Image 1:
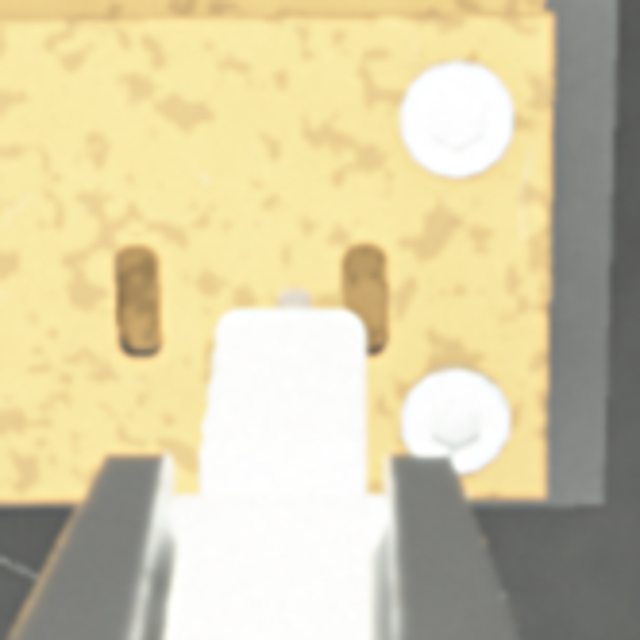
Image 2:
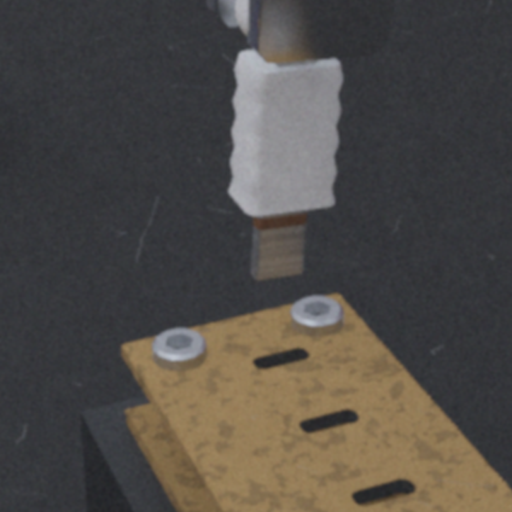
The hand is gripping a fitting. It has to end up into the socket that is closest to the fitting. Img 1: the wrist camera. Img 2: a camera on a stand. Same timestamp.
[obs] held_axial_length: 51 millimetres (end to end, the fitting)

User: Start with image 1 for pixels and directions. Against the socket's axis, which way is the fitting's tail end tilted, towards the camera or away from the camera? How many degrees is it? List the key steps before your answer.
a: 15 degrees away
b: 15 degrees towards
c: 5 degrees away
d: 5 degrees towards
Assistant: Leading end at (295, 340)
30 mm back along its center line: (280, 598)
If it were straight, that would be at (272, 545)
The difference has a component of 53.4 px away from the camera
At about 21.57 px/mm, that's 53.4 / 21.57 = 2.5 mm
Its tail end leans asin(2.5 / 30) = 5° that way, so its leading end points towards the camera
Final answer: c

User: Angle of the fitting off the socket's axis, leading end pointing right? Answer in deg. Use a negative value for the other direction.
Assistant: -1
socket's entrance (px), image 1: (365, 300)
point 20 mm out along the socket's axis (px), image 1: (362, 407)
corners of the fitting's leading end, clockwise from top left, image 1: (277, 287), (312, 287), (313, 393), (278, 393)
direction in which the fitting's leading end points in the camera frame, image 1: [0.00, -0.46, 0.89]
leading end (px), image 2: (277, 273)
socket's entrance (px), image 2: (281, 358)
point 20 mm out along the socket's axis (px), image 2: (277, 208)
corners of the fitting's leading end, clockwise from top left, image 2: (249, 273), (298, 265), (305, 273), (255, 280)
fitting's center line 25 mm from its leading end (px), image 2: (288, 68)
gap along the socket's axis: 13.9 mm
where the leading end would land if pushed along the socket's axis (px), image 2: (279, 378)
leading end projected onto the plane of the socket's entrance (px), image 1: (303, 271)

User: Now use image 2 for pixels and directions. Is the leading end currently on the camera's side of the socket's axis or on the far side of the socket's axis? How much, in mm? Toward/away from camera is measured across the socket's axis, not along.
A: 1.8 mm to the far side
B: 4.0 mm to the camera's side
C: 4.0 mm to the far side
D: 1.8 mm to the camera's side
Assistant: B

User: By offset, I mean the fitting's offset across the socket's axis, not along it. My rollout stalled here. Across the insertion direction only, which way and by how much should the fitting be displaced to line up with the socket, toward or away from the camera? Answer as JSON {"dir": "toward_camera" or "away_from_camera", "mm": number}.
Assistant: {"dir": "away_from_camera", "mm": 4.0}
